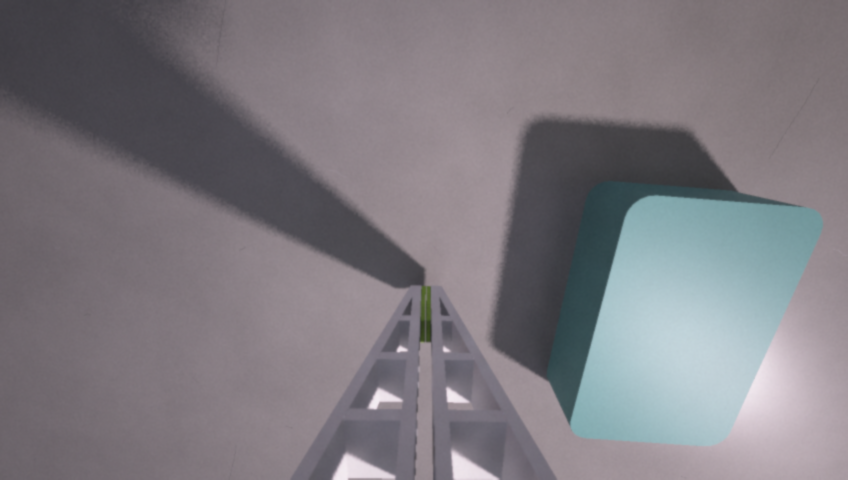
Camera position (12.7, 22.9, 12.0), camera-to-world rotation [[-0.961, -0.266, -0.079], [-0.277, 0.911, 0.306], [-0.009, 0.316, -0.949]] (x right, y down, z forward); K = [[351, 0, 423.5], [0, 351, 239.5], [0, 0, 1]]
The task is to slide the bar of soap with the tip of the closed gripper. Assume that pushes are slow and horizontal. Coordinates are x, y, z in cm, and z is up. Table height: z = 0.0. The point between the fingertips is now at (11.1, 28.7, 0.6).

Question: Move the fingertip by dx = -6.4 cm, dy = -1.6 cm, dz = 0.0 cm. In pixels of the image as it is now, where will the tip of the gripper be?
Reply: (607, 303)

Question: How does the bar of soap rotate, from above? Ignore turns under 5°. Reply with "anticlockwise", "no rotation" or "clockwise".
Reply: no rotation

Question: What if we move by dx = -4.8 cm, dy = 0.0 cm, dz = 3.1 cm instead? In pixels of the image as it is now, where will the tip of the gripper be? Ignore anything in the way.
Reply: (583, 387)

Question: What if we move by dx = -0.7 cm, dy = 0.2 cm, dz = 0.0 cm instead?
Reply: (442, 305)

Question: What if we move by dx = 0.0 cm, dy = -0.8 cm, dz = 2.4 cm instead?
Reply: (433, 310)

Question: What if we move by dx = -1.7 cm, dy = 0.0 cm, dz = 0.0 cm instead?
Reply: (471, 307)
